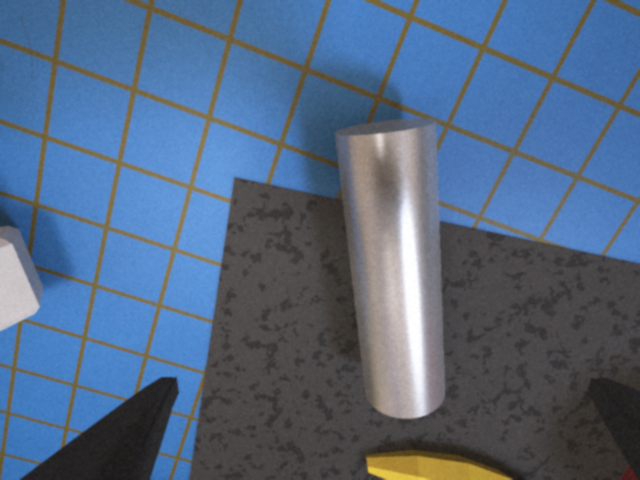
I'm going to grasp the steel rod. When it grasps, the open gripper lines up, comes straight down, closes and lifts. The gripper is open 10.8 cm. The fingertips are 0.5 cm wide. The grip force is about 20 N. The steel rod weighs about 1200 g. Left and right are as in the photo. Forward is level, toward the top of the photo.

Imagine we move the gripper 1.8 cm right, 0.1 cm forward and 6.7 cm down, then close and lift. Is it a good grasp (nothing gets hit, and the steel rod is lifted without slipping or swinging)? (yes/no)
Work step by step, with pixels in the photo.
Open fingertips: [273, 272] and [535, 273]
Their height above the table: 3.3 cm
Way in: clear.
The fingers overlap it by 0.6 cm from their tips.
They meet a corner or a slope.
That's too steep for friction to hold.
Answer: no
